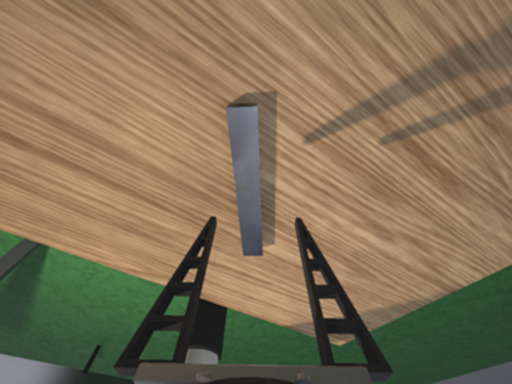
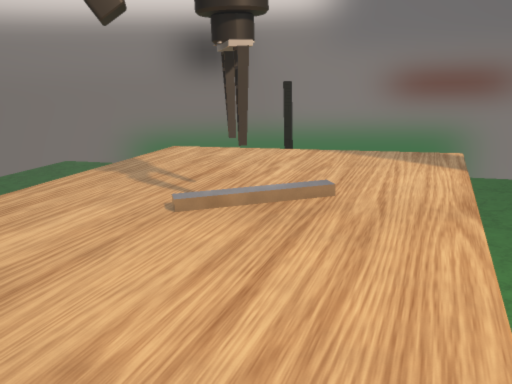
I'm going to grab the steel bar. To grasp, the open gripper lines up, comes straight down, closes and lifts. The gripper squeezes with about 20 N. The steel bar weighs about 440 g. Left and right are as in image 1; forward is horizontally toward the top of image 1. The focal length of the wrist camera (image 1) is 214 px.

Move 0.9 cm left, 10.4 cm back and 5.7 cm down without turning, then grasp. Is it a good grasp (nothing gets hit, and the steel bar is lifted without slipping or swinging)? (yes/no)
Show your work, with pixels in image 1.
Open fingertips: (225, 251) and (273, 252)
Their height above the table: 0.7 cm
Way in: clear.
The fingers overlap it by 0.6 cm from their tips.
Width at the pads: 2.4 cm
Once gripped, the pads press on it head-on.
Weight: about 440 g
Center of mass: (248, 194), 8.7 cm horizontally from the middle of where it's gripped
That's more twist than the pads can resist.
Answer: no

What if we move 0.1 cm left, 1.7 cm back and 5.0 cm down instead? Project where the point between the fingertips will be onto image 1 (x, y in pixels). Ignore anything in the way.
(255, 200)

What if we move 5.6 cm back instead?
(255, 267)
